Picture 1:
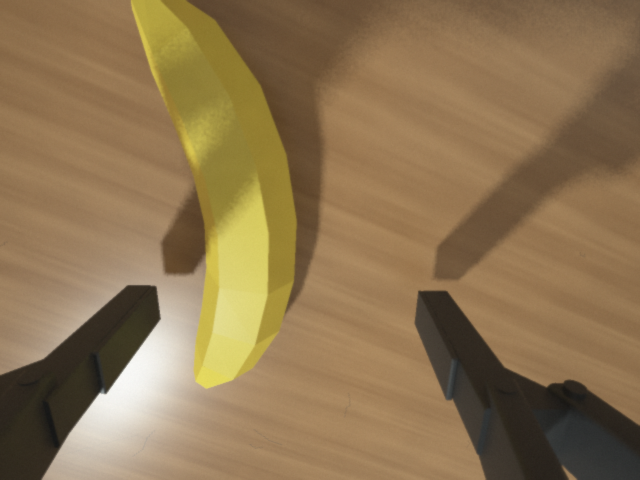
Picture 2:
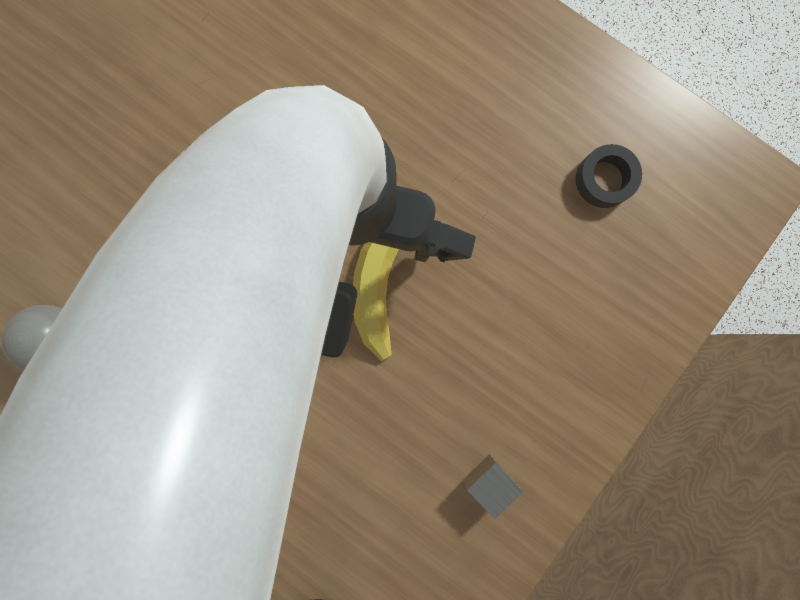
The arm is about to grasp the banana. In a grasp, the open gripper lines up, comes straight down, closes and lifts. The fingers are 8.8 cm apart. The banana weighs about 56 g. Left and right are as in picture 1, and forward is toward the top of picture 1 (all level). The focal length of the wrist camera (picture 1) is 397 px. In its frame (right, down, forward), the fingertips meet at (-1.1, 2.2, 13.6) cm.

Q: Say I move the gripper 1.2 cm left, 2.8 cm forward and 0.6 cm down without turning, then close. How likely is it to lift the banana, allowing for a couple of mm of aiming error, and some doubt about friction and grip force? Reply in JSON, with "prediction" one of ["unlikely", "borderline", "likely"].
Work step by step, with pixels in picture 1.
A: Open fingertips: (119, 217) and (384, 223)
Their height above the table: 0.7 cm
Way in: clear.
The fingers overlap it by 1.8 cm from their tips.
Width at the pads: 2.9 cm
Once gripped, the pads press on it about 5° from head-on.
Weight: about 56 g
Center of mass: (232, 221), 0.6 cm horizontally from the middle of where it's gripped
The pads can hold that.
Answer: {"prediction": "likely"}

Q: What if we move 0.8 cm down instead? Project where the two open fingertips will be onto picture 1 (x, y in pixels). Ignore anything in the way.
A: (168, 291) and (410, 295)
